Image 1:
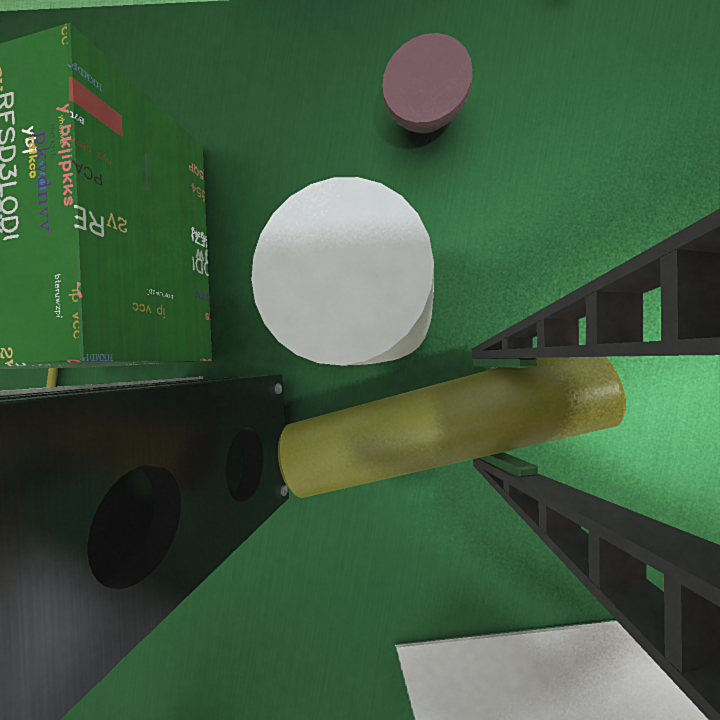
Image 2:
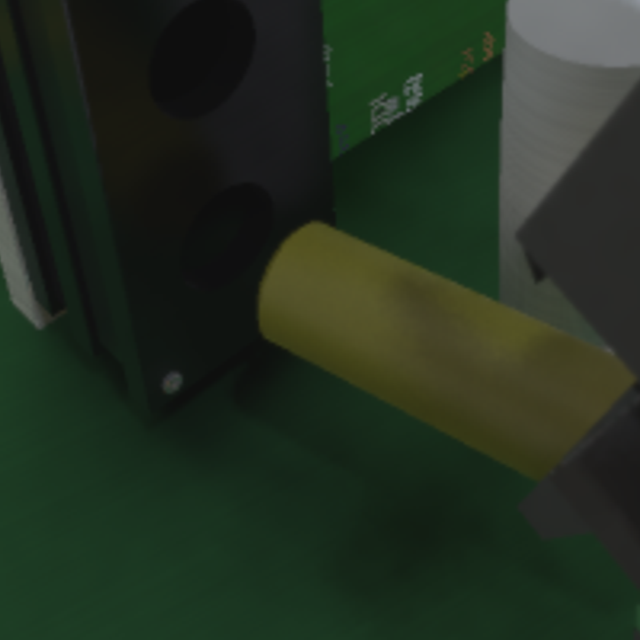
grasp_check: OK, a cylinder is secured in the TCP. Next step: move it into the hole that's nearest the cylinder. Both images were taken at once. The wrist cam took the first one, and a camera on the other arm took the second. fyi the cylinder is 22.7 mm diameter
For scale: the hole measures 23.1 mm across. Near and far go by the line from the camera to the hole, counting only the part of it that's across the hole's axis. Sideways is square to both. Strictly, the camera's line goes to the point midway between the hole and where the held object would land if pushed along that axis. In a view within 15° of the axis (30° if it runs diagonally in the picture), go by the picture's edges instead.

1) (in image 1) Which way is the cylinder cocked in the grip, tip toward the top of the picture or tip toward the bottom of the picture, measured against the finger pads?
Down

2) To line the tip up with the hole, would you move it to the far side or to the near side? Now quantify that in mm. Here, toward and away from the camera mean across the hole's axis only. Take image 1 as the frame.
Far side, 0.3 mm

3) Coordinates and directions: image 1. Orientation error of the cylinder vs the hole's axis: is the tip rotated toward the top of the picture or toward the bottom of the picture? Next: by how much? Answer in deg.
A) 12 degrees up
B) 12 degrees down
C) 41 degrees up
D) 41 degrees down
B

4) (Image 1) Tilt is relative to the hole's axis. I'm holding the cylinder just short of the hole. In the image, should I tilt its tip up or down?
Up
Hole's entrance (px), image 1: (246, 463)
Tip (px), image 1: (293, 460)
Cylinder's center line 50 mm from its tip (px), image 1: (451, 421)
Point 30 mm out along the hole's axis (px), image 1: (335, 463)
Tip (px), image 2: (289, 278)
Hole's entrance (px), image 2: (228, 237)
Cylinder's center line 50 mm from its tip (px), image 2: (549, 404)
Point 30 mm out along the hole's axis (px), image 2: (339, 322)
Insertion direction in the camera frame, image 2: [-0.65, -0.38, 0.66]
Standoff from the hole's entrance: 16.3 mm
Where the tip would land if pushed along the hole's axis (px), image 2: (232, 234)
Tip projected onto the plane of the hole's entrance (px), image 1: (246, 460)
